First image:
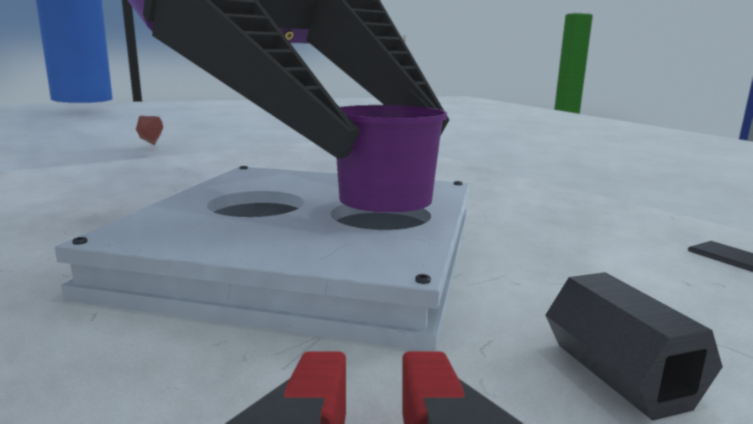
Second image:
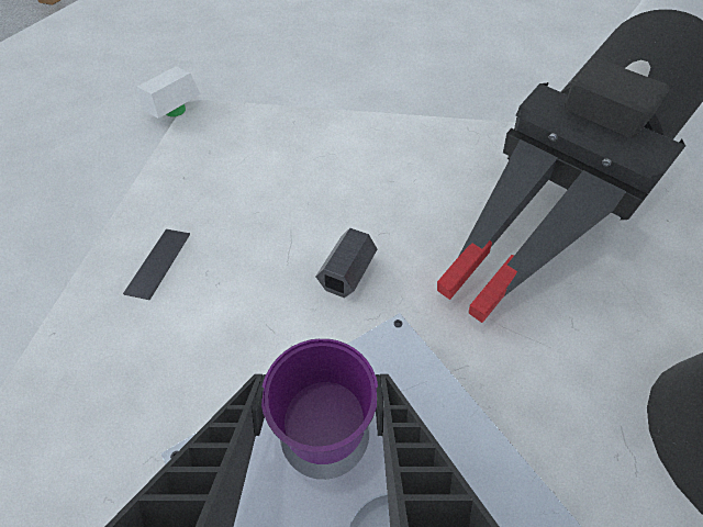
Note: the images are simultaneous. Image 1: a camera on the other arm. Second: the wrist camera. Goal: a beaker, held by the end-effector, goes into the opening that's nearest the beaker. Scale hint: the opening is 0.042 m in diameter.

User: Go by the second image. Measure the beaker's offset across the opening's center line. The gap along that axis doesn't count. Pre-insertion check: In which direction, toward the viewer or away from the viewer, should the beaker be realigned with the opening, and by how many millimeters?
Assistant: Toward the viewer, 2.5 mm
